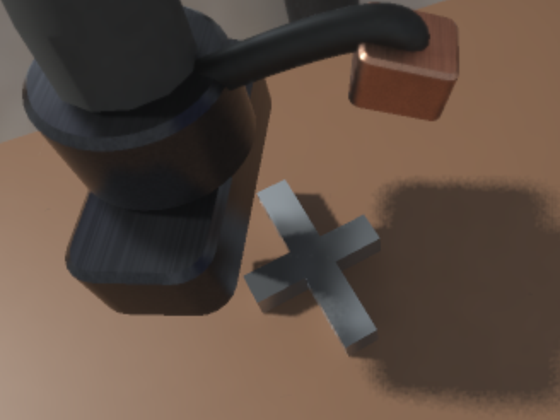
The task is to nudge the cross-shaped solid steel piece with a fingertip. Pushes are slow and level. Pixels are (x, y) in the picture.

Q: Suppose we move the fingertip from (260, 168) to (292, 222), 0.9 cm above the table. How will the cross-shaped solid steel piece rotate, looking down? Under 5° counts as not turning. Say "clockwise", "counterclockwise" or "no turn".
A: no turn
